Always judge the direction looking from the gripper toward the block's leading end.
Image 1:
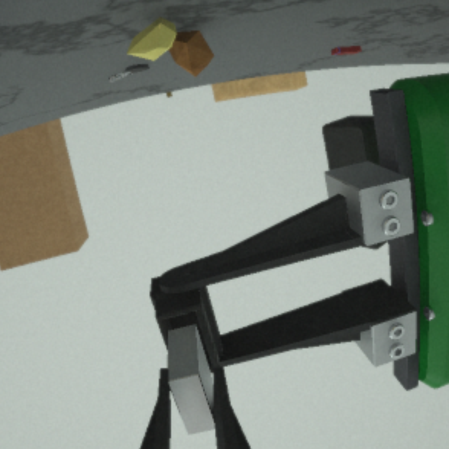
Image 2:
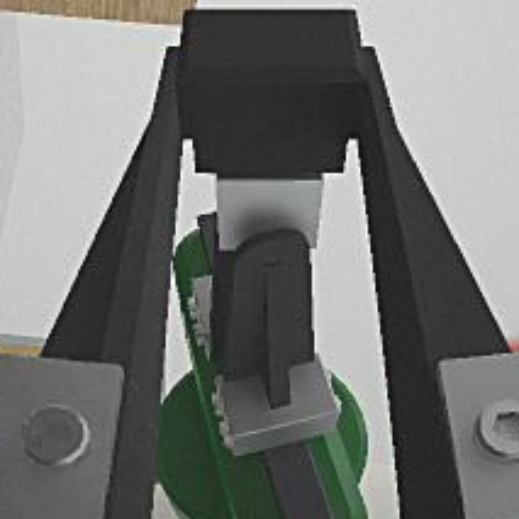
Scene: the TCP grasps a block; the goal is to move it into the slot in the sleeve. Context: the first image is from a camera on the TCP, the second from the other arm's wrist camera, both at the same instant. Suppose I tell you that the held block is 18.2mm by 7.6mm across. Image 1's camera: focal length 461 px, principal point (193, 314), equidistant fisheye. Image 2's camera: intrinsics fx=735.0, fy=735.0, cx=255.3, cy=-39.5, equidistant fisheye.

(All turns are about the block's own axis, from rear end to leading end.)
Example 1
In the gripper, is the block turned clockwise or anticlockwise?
Anticlockwise

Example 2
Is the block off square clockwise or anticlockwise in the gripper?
Anticlockwise
